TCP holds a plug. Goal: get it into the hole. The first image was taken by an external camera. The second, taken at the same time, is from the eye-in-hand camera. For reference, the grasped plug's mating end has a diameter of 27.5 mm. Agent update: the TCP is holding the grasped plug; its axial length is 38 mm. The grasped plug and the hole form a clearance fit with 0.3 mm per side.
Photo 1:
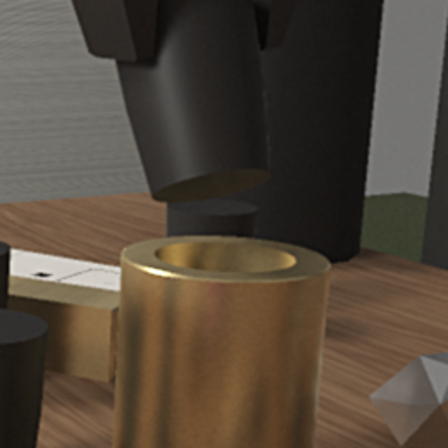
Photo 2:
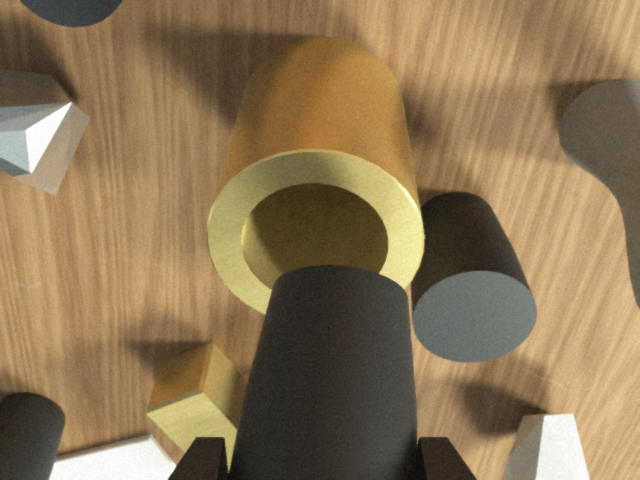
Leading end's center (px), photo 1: (210, 186)
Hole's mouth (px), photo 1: (224, 256)
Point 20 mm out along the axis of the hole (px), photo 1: (230, 158)
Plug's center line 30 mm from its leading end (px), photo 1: (184, 43)
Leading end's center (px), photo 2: (340, 296)
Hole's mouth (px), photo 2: (314, 246)
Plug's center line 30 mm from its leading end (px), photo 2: (323, 476)
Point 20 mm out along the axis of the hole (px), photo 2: (310, 317)
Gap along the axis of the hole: 14.7 mm
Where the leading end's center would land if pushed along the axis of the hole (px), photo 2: (340, 245)
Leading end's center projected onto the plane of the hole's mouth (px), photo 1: (206, 259)
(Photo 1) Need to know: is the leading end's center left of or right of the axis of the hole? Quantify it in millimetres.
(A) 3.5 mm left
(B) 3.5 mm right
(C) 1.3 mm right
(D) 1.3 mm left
A
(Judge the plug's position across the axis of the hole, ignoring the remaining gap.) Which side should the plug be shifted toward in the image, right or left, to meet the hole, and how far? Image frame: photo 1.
Right, 3.5 mm
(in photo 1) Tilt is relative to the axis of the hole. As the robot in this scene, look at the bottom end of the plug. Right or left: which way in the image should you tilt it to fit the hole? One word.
left
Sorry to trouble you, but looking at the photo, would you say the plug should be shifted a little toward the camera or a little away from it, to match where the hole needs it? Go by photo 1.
away
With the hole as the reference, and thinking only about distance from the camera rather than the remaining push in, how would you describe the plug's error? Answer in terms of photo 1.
Closer to the camera than the target
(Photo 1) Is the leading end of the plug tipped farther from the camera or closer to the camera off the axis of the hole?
Closer
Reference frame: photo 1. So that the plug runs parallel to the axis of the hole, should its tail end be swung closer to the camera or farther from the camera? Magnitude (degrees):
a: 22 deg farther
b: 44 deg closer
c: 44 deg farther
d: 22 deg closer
d
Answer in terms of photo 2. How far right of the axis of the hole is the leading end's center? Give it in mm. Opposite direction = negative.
4.9
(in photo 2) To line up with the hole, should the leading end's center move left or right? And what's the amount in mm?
Left, 4.9 mm
